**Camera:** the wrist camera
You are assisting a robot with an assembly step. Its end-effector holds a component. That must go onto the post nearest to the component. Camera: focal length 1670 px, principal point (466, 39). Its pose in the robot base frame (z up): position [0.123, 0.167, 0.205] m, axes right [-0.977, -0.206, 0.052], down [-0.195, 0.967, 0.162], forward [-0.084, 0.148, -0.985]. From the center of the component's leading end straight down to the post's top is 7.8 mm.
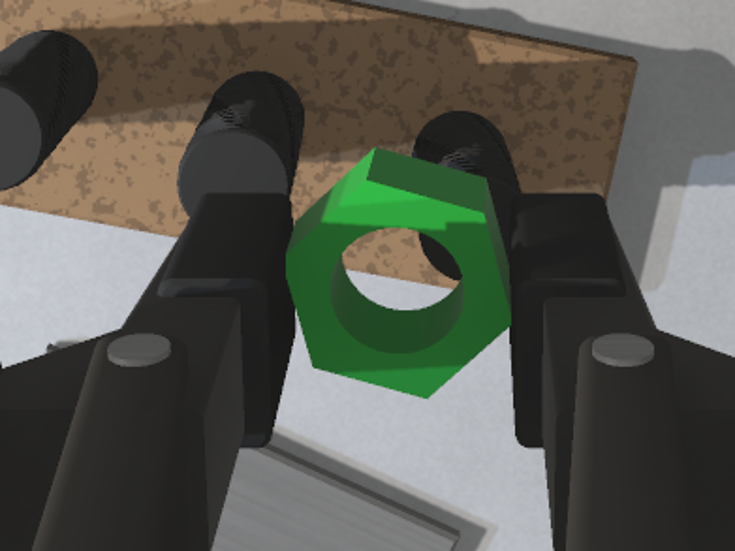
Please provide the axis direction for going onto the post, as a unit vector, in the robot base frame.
[0.00, 0.00, -1.00]
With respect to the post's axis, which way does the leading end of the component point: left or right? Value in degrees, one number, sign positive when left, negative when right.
-5
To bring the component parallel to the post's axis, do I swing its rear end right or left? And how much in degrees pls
right, 5°
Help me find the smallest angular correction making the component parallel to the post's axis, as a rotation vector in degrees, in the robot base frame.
[6, -4, 0]
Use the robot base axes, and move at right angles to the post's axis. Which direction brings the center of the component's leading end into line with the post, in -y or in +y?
-y
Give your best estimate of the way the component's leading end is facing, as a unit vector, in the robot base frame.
[-0.07, -0.10, -0.99]
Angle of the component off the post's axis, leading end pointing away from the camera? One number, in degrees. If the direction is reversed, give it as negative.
-4
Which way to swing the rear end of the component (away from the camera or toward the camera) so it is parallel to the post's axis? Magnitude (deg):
toward, 4°
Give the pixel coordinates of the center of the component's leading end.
(404, 251)
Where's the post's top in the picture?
(474, 230)
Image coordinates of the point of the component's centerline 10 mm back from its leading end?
(397, 290)
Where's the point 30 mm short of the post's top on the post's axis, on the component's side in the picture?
(494, 327)
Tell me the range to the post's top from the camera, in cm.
17.3 cm
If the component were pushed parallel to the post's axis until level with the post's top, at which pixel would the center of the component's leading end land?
(403, 229)
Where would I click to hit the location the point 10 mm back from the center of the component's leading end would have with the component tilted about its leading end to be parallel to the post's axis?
(406, 282)
